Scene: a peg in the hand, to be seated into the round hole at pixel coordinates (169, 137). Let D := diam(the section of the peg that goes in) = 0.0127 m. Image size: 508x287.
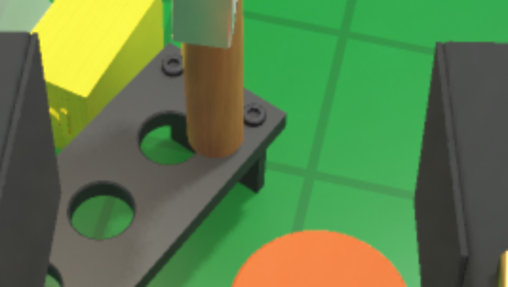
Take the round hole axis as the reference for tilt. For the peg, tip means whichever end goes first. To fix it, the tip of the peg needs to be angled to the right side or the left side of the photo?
It needs to be angled to the left side.

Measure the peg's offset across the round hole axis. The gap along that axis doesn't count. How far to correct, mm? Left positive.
10.5 mm

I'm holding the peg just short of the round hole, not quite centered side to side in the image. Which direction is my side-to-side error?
Rightward.
